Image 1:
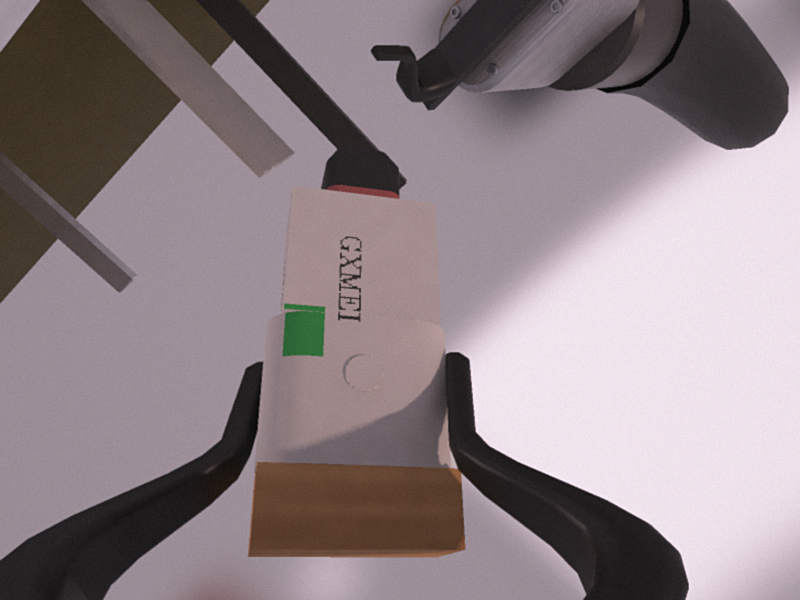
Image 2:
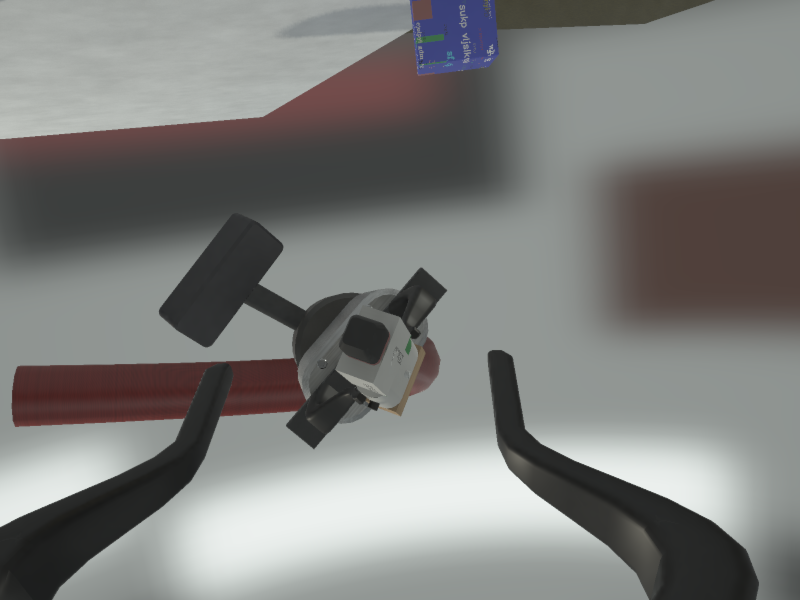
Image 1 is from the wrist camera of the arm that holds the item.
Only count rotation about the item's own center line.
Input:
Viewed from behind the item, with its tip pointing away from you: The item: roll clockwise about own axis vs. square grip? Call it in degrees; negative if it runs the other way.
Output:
18.8
